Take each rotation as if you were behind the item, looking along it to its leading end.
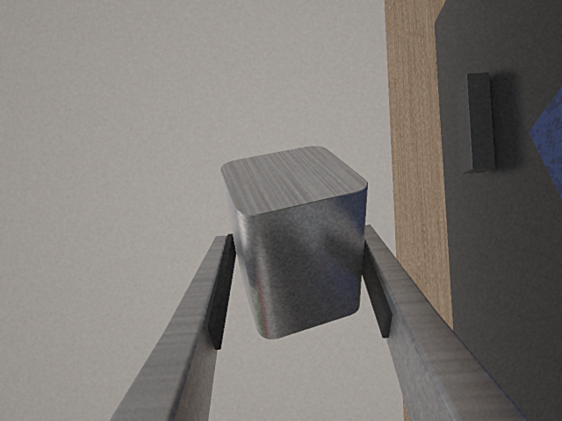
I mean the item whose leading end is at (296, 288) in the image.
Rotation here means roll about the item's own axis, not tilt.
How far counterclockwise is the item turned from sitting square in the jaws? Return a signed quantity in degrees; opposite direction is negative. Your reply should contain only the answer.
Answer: +16
